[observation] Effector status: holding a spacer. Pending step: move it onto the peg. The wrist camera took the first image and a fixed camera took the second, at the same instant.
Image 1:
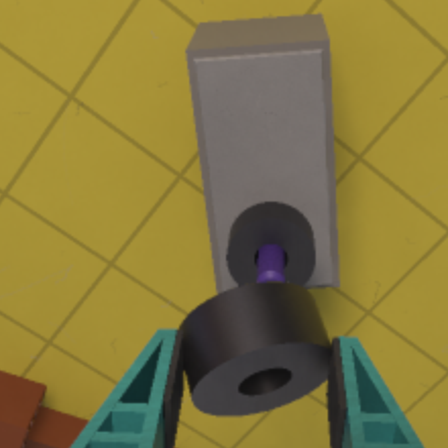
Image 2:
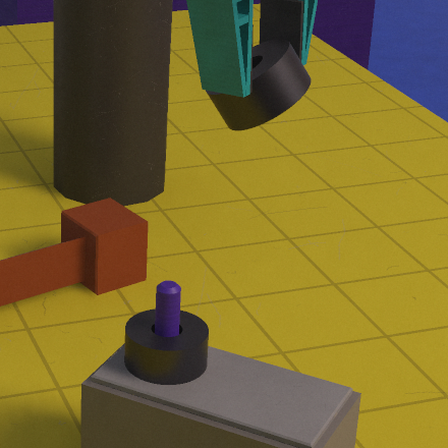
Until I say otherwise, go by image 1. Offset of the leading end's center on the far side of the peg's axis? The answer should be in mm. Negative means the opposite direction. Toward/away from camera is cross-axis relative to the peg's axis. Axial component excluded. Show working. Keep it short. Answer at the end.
Image 1: leading end at [247, 322], peg at [270, 285]
Image 2: leading end at [269, 102], peg at [168, 284]
Let g be the gap along the axis, d the offset away from image 1's camera, and s the offset to the right in image 1
s ≈ -6.4 mm
In image 1 it looks 8.9 mm out along the axis: 0.48 g + 0.88 d + 0.02 s = 8.9
In image 2 it looks 67.7 mm out along the axis: 0.88 g + 0.25 d - 0.4 s = 67.7
Solving: g = 84.1 mm, d = -35.6 mm
=> -35.6
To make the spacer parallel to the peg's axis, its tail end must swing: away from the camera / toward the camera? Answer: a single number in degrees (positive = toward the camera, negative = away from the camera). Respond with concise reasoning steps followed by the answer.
Leading end at [247, 322]
10 mm back along its center line: [258, 358]
If it were straight, that would be at [245, 345]
The difference has a component of 16.5 px away from the camera
At about 3.61 px/mm, that's 16.5 / 3.61 = 4.6 mm
Its tail end leans asin(4.6 / 10) = 27° that way, so its leading end points toward the camera
=> 27
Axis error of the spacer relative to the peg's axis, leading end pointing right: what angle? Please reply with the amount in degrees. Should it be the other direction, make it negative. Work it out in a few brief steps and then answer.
Leading end at [247, 322]
10 mm back along its center line: [258, 358]
If it were straight, that would be at [245, 345]
The difference has a component of 12.7 px right
At about 4.32 px/mm, that's 12.7 / 4.32 = 2.9 mm
Its tail end leans asin(2.9 / 10) = 17° that way, so its leading end points left
=> -17
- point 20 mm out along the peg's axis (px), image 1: [270, 313]
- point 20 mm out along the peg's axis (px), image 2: [170, 240]
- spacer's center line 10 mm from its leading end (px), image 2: [255, 80]
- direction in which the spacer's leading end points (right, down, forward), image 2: [0.54, 0.77, 0.32]
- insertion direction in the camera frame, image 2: [0.00, 0.90, 0.44]
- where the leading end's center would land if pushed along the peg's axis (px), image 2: [254, 304]
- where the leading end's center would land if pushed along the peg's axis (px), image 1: [255, 191]
